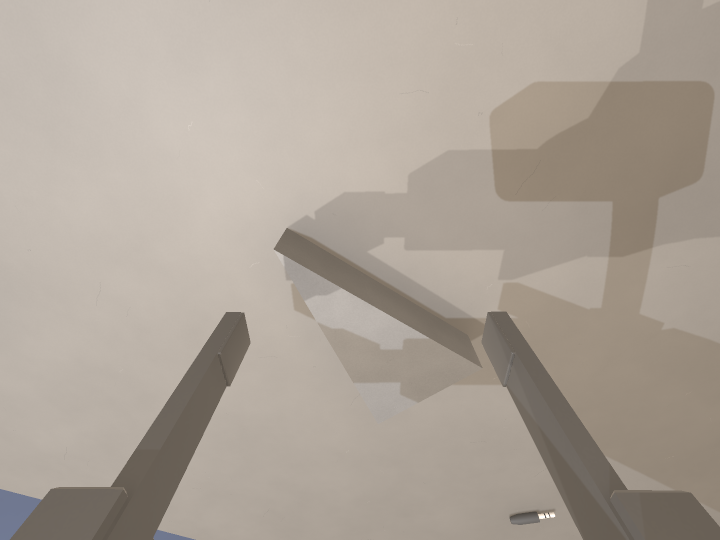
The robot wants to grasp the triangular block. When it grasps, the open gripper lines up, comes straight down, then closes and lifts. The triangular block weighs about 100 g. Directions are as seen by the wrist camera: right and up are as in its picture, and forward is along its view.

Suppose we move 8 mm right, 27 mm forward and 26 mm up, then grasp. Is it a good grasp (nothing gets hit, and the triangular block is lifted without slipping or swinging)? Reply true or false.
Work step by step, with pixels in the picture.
Open fingertips: (280, 269) and (478, 268)
Their height above the table: 6 mm
Way in: clear.
The fingers overlap it by 21 mm from their tips.
Width at the pads: 32 mm
Once gripped, the pads press on it about 15° from head-on.
Weight: about 100 g
Center of mass: (383, 339), 49 mm horizontally from the middle of where it's gripped
The pads can hold that.
Answer: true
